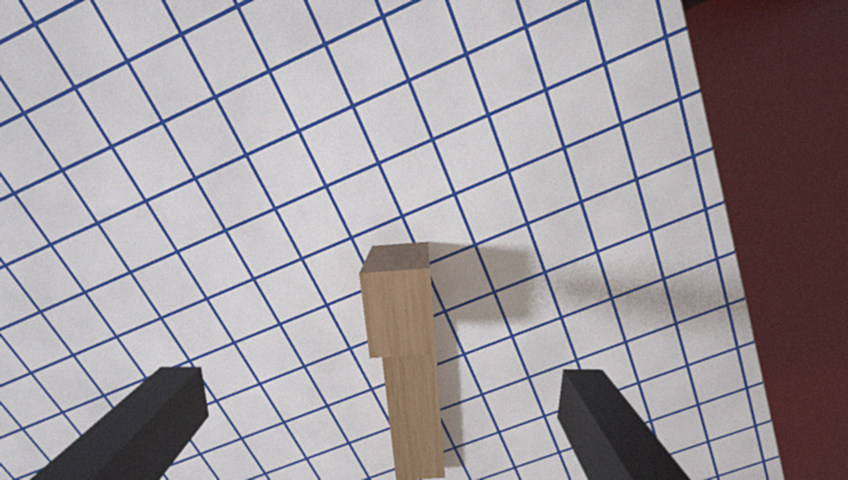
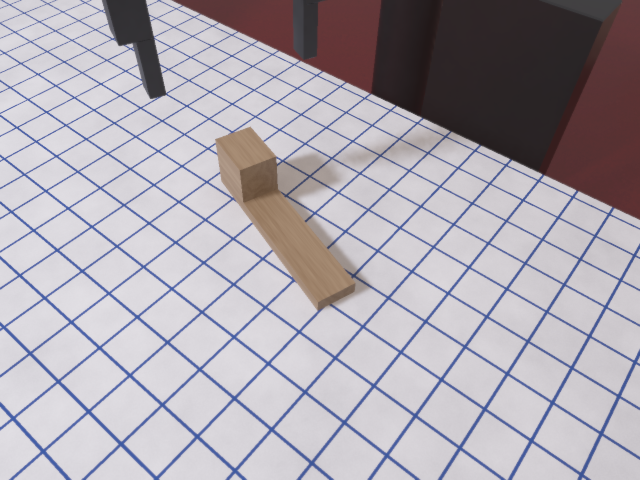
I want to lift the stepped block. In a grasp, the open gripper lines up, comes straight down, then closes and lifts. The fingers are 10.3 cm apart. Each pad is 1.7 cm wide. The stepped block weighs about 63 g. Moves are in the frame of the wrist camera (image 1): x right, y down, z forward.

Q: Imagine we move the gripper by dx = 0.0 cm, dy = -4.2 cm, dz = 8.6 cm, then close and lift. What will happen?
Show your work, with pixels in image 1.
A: Open fingertips: [302, 243] and [498, 245]
Their height above the table: 1.7 cm
Way in: clear.
The fingers overlap it by 3.0 cm from their tips.
Width at the pads: 3.2 cm
Once gripped, the pads press on it head-on.
Weight: about 63 g
Center of mass: [406, 339], 5.1 cm horizontally from the middle of where it's gripped
The pads can hold that.
Answer: It's held firmly, and lifts cleanly.

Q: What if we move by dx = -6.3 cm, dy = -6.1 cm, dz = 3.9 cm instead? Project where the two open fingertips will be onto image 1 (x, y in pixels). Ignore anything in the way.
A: [108, 196] and [366, 199]

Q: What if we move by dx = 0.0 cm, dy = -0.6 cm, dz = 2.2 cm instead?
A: [244, 346] and [535, 348]

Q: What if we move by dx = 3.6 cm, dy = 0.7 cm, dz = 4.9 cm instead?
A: [360, 358] and [602, 359]

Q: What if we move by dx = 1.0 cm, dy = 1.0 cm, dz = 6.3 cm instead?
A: [309, 355] and [531, 357]
